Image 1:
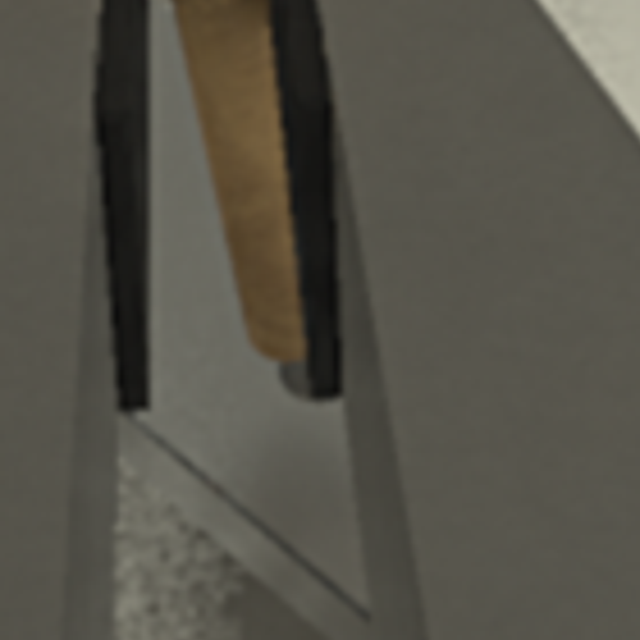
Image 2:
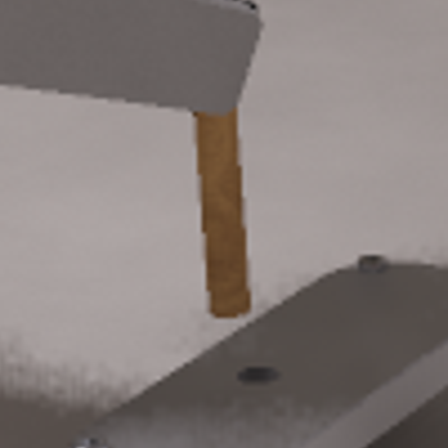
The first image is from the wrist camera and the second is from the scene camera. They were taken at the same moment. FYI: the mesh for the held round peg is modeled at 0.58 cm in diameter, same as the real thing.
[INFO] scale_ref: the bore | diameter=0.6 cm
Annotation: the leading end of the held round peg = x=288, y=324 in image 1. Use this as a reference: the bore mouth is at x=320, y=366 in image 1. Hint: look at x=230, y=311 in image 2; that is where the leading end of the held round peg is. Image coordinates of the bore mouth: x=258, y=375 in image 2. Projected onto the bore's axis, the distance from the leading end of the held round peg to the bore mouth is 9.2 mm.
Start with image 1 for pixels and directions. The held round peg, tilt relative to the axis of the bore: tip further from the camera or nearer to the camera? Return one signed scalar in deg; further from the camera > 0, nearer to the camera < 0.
0.7

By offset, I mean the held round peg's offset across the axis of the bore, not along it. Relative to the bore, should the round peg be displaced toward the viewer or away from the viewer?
Away from the viewer

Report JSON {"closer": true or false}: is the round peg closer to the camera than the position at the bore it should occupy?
{"closer": true}

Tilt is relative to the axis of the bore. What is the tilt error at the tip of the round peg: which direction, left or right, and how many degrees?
Right, 4.1°
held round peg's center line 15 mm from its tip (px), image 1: x=258, y=179
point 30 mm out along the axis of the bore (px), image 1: x=298, y=71
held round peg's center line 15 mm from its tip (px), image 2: x=222, y=205
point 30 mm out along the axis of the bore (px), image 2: x=249, y=168
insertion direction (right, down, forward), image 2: [0.01, 0.94, 0.33]
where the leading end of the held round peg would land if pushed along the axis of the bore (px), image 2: x=232, y=373
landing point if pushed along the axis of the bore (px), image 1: x=295, y=407
